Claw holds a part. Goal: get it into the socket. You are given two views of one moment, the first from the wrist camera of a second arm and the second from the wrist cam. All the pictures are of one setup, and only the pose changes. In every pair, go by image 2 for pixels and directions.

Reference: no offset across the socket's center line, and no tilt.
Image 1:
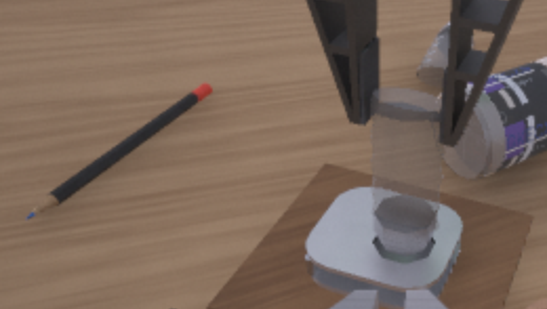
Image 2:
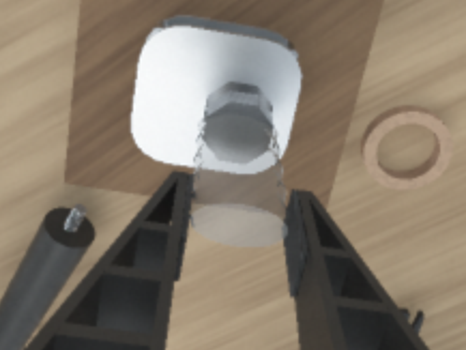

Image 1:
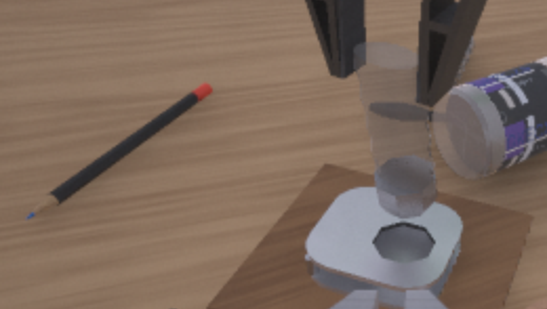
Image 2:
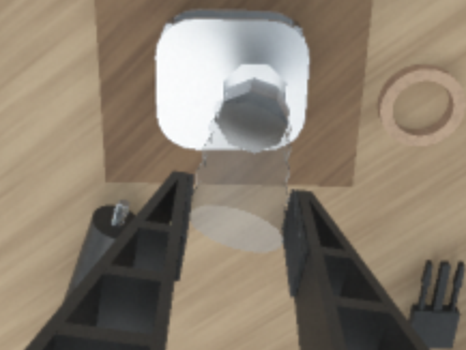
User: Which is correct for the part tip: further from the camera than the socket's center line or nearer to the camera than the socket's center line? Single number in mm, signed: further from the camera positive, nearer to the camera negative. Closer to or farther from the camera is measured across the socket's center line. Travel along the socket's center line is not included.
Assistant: -5
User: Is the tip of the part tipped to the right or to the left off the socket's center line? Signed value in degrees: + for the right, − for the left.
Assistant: 7
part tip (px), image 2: (255, 101)
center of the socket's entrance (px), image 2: (254, 93)
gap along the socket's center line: 18 mm

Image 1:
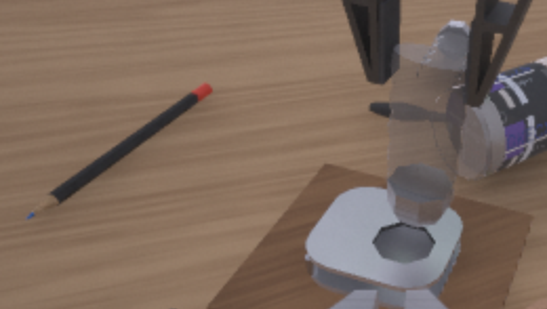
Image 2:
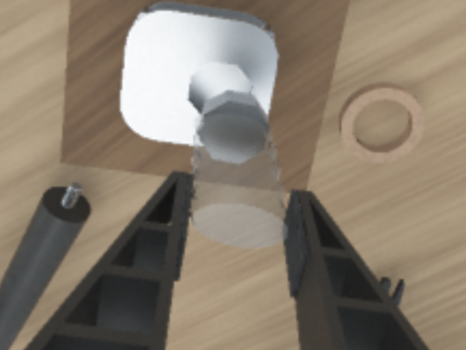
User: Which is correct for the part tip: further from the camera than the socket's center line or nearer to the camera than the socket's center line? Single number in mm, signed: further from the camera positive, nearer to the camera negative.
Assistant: 1
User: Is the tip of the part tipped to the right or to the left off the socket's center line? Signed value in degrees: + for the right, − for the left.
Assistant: -2
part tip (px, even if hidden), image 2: (232, 114)
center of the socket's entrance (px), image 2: (219, 92)
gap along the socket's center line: 19 mm

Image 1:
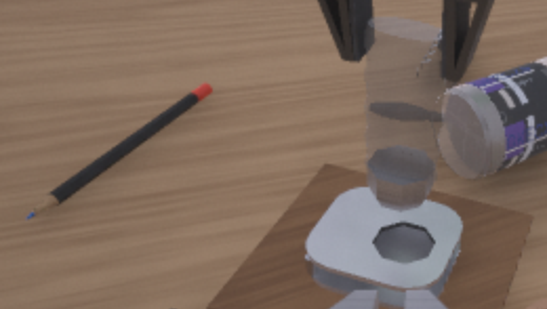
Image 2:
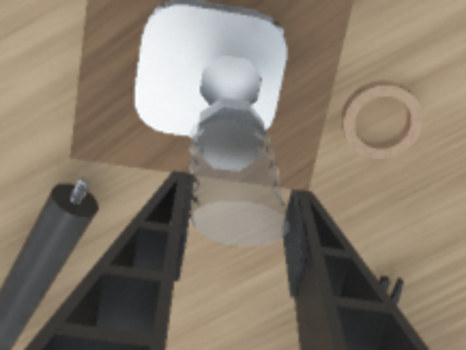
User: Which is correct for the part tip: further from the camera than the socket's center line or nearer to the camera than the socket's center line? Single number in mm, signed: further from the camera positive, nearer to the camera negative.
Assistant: 5
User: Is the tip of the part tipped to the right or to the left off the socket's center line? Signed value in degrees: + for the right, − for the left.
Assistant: -1
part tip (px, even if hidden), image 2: (229, 123)
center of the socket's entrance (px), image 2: (230, 85)
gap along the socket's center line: 29 mm
